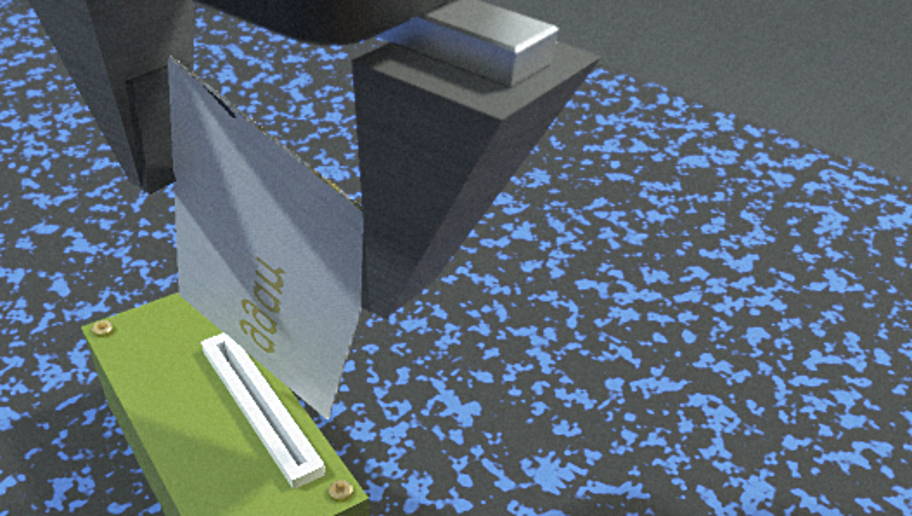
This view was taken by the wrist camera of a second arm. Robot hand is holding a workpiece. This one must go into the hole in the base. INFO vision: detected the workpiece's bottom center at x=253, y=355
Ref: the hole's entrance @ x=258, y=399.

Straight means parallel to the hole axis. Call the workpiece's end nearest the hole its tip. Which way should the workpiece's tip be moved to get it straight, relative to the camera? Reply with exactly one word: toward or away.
toward

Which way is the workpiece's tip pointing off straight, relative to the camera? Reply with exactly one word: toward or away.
away

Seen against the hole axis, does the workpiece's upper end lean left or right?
Right

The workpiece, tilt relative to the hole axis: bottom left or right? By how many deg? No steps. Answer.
Left, 7 degrees

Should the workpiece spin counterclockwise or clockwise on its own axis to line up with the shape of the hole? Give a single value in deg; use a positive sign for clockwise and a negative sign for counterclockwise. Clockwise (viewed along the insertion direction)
21

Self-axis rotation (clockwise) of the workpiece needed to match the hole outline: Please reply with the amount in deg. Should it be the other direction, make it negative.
21

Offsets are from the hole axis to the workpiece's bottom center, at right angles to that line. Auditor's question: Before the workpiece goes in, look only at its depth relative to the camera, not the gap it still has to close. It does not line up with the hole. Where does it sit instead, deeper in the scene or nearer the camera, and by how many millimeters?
Nearer the camera, 3 mm

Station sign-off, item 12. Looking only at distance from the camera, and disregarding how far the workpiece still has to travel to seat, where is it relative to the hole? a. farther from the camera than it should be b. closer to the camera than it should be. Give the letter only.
b
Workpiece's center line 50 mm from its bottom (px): x=263, y=249
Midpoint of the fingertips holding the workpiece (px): x=273, y=233
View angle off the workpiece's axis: 28 degrees
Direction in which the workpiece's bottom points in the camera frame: [-0.21, 0.45, 0.87]
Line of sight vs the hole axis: 44 degrees
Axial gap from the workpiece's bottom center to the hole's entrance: 20 mm
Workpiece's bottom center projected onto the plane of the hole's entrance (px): x=262, y=405
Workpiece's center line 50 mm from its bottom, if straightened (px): x=225, y=199
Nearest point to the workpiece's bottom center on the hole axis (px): x=249, y=349
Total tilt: 21 degrees
